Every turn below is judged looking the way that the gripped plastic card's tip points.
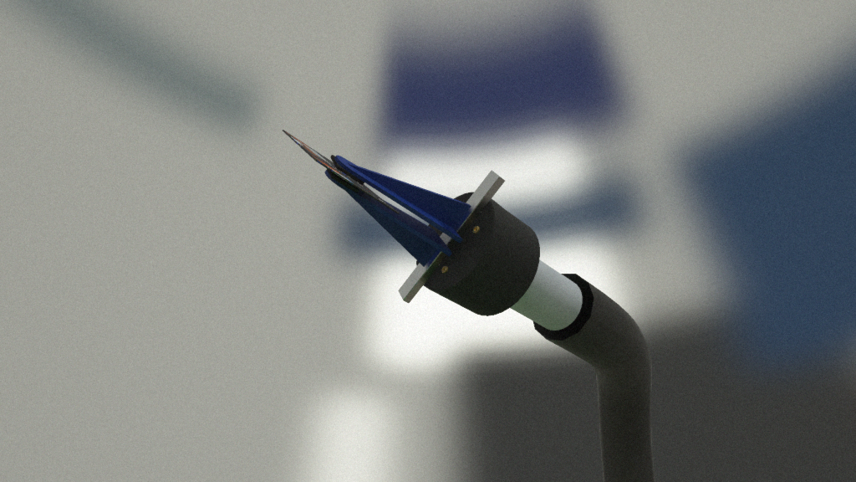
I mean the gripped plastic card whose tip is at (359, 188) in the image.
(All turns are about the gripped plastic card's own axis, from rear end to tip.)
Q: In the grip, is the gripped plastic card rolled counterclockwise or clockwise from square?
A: Counterclockwise
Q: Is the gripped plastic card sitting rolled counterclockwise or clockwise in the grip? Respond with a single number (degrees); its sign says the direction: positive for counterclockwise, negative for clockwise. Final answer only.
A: 2
